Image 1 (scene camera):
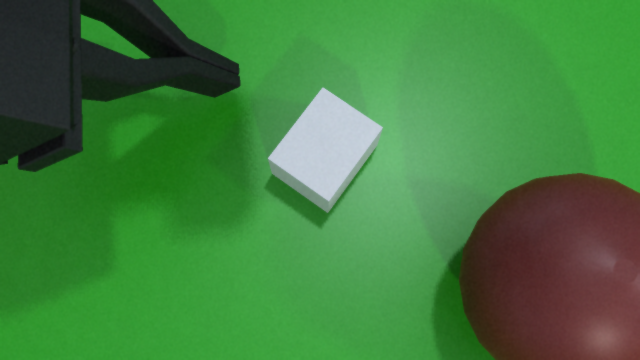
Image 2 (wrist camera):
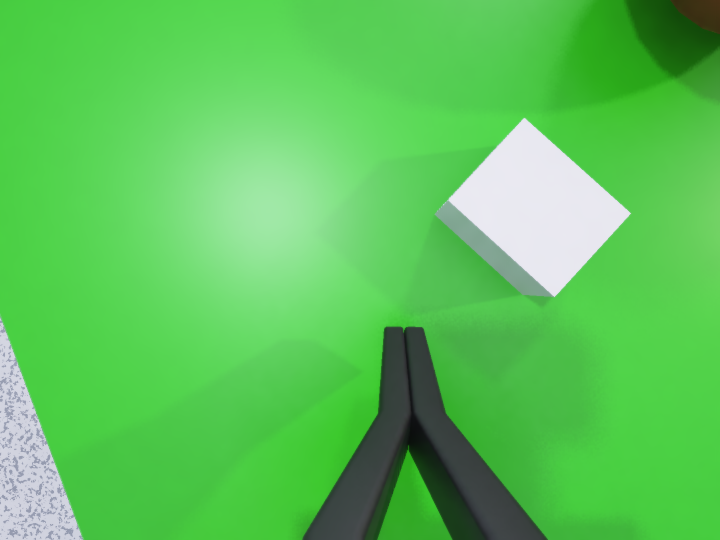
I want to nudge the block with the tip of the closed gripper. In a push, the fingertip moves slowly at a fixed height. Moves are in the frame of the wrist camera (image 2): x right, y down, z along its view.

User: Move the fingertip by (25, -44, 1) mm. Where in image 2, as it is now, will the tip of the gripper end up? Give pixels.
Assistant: (497, 178)

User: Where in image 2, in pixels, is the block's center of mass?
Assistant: (523, 213)

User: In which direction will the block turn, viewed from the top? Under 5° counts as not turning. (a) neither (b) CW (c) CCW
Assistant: b
